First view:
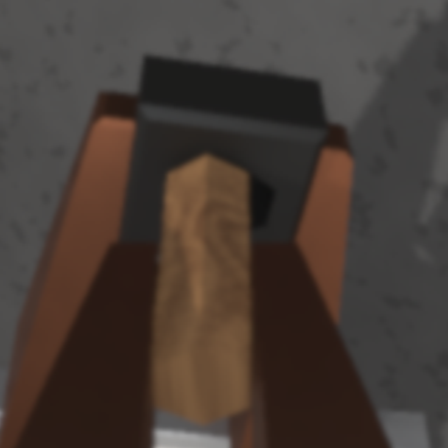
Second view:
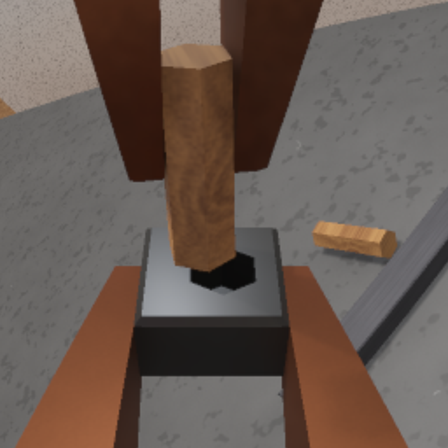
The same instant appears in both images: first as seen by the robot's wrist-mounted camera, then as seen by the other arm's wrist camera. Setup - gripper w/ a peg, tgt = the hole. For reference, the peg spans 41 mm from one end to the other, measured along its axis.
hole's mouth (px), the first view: (231, 202)
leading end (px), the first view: (208, 192)
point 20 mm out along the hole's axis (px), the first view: (233, 291)
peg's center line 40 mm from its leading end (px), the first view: (201, 381)
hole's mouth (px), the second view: (222, 269)
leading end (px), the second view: (201, 250)
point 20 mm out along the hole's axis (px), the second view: (223, 186)
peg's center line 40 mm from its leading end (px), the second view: (192, 61)
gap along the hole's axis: 2 mm
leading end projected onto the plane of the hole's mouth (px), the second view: (202, 259)
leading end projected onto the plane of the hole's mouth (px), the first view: (208, 183)
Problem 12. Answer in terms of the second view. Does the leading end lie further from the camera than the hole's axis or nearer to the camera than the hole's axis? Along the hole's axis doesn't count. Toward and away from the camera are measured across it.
further
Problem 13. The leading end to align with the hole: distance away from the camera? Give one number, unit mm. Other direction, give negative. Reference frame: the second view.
-3
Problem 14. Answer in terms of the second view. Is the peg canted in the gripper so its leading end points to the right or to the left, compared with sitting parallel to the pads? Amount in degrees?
right, 1°
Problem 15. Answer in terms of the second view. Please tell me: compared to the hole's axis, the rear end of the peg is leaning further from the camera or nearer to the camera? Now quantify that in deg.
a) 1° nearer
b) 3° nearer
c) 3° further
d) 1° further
c
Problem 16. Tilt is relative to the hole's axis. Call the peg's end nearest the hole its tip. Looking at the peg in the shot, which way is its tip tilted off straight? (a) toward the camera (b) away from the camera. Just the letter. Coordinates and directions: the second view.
a
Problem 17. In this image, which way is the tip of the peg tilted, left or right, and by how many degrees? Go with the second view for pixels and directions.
Right, 2 degrees
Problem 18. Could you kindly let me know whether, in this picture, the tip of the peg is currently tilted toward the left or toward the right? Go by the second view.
The tip is tilted toward the right.
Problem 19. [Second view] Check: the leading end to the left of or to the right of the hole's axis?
left
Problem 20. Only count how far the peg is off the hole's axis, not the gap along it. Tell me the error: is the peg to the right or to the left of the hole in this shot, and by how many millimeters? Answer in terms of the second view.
To the left, 4 millimeters
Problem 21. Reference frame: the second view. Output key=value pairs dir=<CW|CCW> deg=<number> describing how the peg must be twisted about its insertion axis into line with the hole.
dir=CW deg=12
